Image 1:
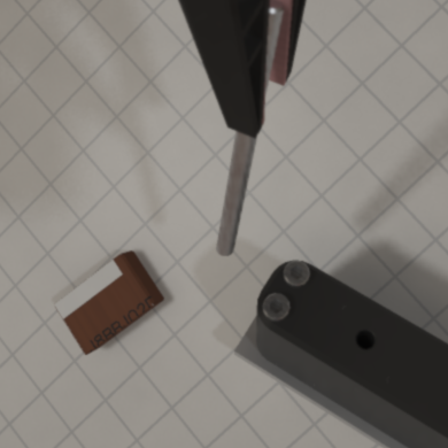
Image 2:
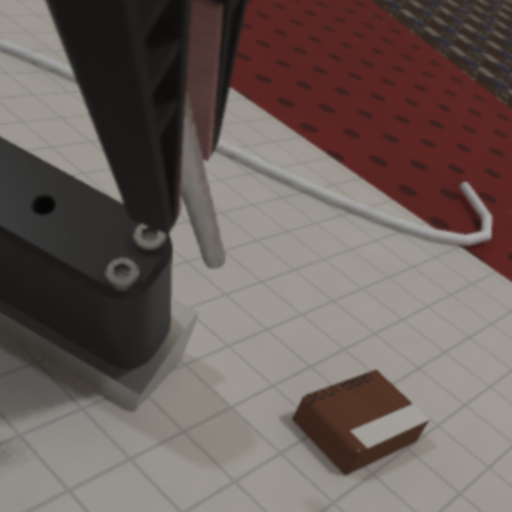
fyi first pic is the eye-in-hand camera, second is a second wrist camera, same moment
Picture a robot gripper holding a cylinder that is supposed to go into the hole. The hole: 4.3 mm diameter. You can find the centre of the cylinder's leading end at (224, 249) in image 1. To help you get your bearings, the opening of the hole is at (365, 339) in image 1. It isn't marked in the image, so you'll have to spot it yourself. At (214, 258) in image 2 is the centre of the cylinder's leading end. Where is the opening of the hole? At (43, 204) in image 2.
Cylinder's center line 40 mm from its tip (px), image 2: (192, 179)
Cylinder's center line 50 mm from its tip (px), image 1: (254, 89)
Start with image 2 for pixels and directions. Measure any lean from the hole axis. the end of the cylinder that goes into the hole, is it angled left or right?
right
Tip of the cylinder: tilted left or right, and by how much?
Right by 9°
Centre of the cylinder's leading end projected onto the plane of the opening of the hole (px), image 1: (226, 266)
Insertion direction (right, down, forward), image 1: [-0.08, 0.50, 0.86]
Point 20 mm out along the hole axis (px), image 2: (30, 145)
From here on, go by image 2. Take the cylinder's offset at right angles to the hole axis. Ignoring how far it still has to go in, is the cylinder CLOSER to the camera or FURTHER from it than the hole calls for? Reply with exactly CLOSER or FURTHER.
CLOSER
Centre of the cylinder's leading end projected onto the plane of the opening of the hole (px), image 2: (211, 287)
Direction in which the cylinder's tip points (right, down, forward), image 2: [0.04, 0.29, 0.96]
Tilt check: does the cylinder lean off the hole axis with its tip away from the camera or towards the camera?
Away
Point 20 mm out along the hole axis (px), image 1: (380, 317)
